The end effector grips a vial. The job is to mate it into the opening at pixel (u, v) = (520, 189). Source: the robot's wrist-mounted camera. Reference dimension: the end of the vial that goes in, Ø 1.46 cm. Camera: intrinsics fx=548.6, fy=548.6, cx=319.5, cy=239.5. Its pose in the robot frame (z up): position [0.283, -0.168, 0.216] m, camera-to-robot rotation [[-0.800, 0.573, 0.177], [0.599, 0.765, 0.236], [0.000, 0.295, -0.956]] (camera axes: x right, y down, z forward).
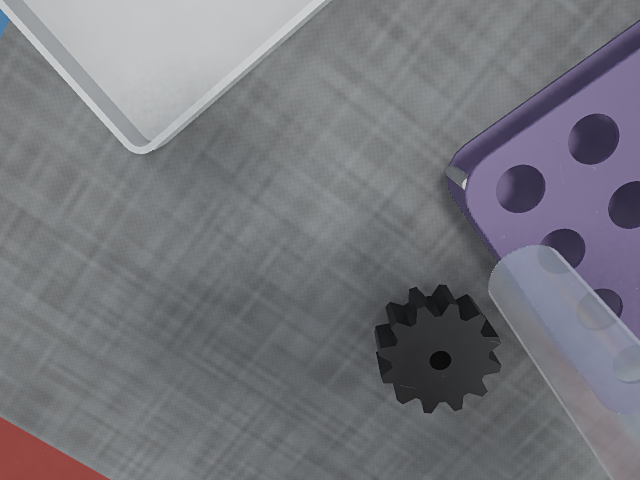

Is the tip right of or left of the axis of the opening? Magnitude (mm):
left, 31.0 mm
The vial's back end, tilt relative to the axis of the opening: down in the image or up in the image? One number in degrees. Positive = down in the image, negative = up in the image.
16
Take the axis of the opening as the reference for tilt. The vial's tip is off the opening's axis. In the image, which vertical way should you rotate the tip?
Down
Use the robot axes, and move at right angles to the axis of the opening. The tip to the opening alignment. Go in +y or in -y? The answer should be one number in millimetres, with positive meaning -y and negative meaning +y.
-20.6
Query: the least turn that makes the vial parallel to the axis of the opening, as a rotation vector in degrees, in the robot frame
[19, -2, 0]
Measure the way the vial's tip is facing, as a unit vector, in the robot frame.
[-0.04, -0.32, -0.95]
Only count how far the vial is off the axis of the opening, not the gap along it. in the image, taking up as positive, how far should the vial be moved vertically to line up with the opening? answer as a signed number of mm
-2.5 mm
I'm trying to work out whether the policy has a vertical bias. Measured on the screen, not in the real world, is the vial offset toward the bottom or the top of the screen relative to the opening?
Top
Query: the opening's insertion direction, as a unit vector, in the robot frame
[0.00, 0.00, -1.00]
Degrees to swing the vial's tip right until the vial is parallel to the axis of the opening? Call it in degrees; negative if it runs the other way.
9
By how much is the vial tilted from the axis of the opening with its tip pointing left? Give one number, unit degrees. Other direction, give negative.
9
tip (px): x=523, y=274
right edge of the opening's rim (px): x=545, y=189
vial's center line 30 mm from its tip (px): x=621, y=400
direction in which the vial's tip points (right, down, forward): [-0.16, -0.54, 0.82]
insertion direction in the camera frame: [0.00, -0.29, 0.96]
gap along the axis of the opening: 89.3 mm
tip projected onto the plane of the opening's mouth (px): x=431, y=182
